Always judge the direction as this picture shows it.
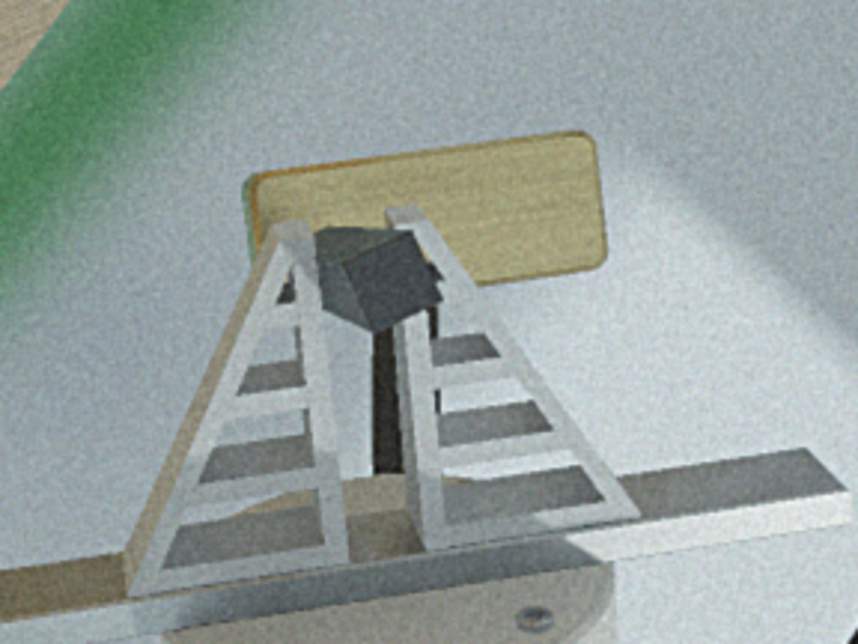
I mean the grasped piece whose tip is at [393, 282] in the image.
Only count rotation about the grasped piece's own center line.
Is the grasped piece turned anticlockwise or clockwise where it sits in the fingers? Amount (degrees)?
anticlockwise, 17°
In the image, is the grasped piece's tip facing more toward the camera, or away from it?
toward
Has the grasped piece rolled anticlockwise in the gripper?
yes
